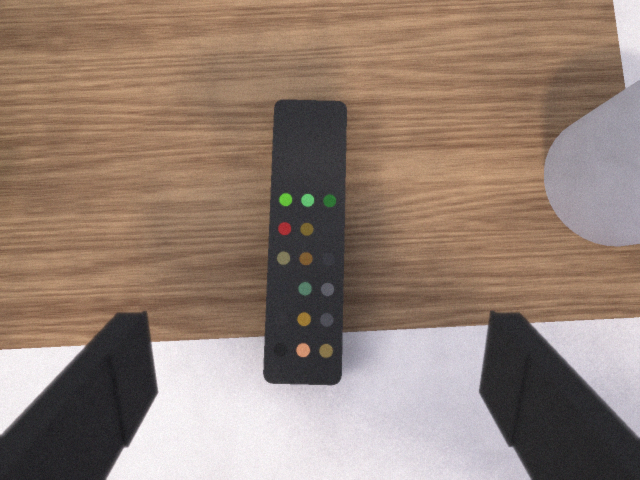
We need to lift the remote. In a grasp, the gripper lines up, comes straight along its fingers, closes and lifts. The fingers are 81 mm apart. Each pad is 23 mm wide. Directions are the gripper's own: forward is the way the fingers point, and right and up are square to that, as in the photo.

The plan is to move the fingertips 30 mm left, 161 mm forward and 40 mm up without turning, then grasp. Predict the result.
A finger hits the remote on the way in.

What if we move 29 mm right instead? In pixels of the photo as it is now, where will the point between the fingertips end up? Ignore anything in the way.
[438, 351]
